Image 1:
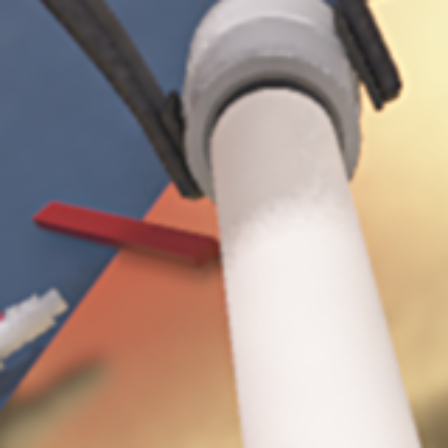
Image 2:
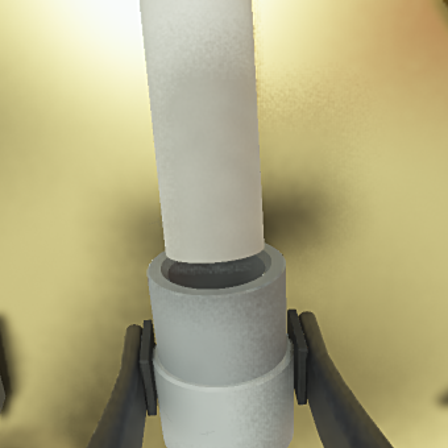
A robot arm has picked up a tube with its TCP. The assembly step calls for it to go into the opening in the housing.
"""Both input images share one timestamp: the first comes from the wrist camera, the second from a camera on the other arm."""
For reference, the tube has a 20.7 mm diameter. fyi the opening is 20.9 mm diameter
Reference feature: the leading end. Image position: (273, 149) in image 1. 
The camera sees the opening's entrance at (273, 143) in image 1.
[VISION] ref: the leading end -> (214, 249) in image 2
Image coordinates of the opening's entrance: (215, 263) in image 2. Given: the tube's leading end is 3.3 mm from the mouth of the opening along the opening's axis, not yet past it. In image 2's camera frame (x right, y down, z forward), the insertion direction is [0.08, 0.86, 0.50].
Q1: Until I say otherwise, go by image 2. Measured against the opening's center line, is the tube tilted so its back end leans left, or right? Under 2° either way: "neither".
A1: neither
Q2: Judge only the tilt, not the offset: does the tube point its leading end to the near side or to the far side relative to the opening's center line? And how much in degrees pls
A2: near side, 10°
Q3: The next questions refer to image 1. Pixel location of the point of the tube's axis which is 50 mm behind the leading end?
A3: (306, 319)
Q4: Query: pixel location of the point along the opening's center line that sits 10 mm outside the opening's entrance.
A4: (274, 162)
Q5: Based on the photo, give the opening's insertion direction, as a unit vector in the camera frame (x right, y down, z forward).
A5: [-0.02, -0.53, 0.85]
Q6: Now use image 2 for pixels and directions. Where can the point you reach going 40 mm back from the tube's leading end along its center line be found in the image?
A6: (198, 41)
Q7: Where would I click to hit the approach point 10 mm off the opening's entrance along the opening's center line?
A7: (212, 219)
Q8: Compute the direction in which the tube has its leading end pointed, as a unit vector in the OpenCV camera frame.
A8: [0.08, 0.94, 0.34]
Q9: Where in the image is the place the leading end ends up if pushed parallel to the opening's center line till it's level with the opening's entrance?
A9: (215, 263)
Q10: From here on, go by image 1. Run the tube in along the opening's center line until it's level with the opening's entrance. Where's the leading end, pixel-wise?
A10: (273, 142)
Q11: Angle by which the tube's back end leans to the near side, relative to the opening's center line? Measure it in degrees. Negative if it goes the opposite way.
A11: -9
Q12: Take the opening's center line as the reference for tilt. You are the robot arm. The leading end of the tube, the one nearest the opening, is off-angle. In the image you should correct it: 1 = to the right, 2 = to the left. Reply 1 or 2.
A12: 1
